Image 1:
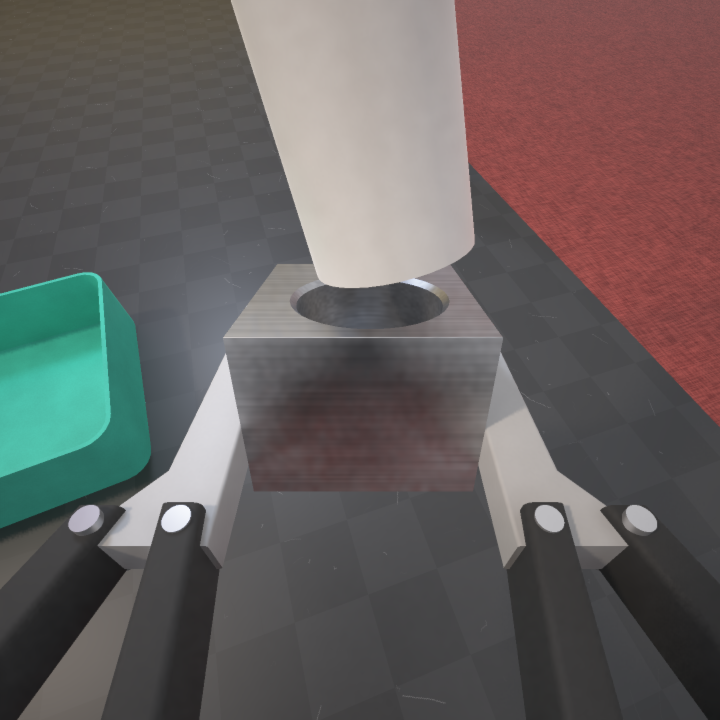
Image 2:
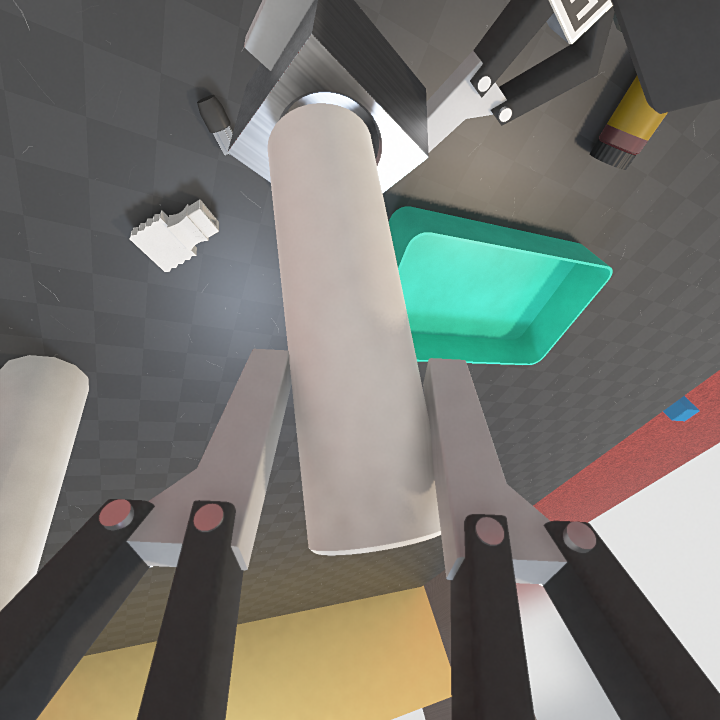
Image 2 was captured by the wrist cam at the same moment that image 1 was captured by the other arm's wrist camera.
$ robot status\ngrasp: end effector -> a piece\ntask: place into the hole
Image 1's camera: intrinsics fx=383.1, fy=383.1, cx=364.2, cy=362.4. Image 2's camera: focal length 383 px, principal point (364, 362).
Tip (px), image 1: (393, 254)
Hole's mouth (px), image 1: (369, 296)
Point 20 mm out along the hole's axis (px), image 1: (370, 203)
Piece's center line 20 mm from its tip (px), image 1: (372, 149)
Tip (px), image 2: (320, 152)
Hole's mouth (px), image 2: (329, 146)
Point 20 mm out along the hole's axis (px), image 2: (324, 188)
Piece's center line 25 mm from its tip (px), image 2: (330, 217)
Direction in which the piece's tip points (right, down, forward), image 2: [-0.15, -0.94, 0.29]
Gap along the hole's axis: 0.0103 m
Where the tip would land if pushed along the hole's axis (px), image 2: (323, 131)
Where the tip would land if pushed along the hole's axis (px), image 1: (391, 300)

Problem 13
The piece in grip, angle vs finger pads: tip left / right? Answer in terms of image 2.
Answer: Left

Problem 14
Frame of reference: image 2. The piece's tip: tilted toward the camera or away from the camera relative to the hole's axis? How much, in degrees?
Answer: 5° toward

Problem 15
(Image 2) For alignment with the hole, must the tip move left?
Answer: No

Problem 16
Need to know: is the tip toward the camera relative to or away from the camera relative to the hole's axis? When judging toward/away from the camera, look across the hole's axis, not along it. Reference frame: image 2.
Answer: Toward

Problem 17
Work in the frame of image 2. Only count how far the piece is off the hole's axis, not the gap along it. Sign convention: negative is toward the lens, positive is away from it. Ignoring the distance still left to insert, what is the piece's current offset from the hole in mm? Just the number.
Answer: -4.9

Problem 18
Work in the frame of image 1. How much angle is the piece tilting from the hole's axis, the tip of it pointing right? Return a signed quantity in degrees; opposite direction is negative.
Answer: 13
